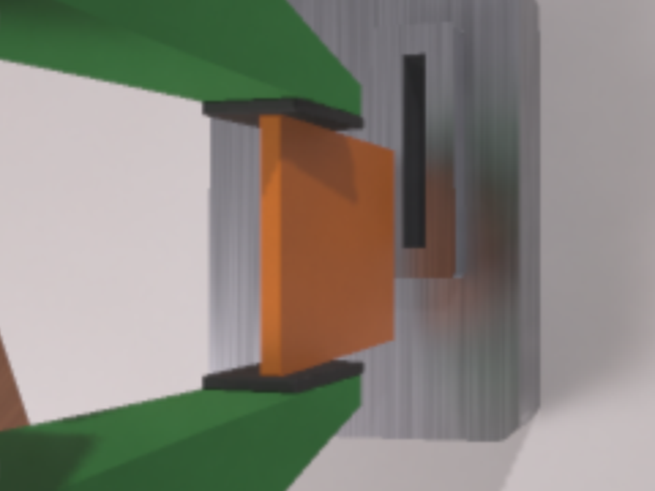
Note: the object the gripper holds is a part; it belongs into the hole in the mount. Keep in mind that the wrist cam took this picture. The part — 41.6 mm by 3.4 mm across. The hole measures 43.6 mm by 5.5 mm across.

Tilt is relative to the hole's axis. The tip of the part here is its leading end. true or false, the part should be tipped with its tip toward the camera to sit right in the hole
true
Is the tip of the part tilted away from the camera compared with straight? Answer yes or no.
yes
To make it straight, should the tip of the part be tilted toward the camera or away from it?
The tip should be tilted 2° toward the camera.
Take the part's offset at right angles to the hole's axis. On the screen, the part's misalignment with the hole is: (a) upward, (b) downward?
(b) downward
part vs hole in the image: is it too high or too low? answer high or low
low
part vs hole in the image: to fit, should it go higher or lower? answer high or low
high
